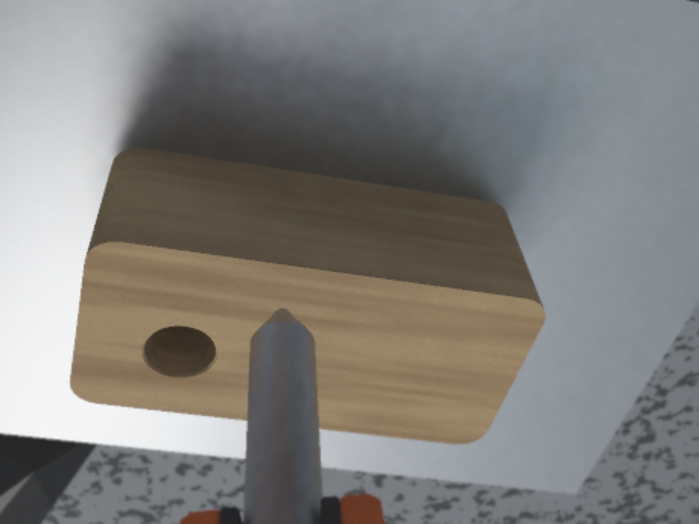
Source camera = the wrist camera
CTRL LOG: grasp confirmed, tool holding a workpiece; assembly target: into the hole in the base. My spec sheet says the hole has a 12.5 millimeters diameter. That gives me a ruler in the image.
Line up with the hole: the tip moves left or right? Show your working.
Tip at (282, 313), hole at (179, 352)
Gap along the axis ≈ 8.0 mm
Pushed straight in, it lands at (281, 274)
Its miss has a component of 97.1 px right
Scale that way ≈ 5.92 px/mm
Offset = 97.1 / 5.92 = 16.4 mm
Final answer: Left
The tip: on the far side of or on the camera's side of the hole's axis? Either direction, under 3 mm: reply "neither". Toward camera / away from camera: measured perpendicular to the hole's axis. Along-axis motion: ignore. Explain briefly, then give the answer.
Tip at (282, 313), hole at (179, 352)
Gap along the axis ≈ 8.0 mm
Pushed straight in, it lands at (281, 274)
Its miss has a component of 81.5 px towards the camera
Scale that way ≈ 4.17 px/mm
Offset = 81.5 / 4.17 = 19.5 mm
Final answer: Camera's side
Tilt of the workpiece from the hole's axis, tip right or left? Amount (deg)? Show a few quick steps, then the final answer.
Tip at (282, 313)
30 mm back along its center line: (283, 510)
If it were straight, that would be at (285, 510)
The difference has a component of 2.4 px left
At about 8.21 px/mm, that's 2.4 / 8.21 = 0.3 mm
Its rear end leans asin(0.3 / 30) = 1° that way, so its tip points right
Final answer: 1 deg right
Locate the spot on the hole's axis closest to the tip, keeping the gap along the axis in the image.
(175, 393)
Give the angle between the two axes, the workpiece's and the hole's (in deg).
1
